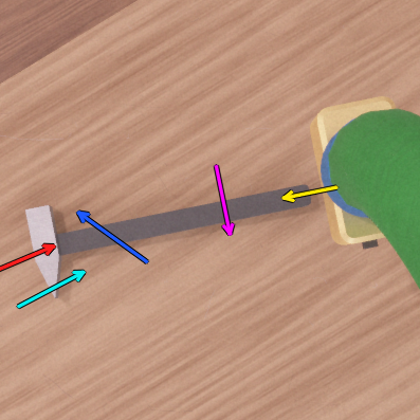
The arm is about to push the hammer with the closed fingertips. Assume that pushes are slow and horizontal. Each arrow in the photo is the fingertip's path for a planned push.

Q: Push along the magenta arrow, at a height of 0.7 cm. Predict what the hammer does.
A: It slides, and turns clockwise by about 15° (seen from above).
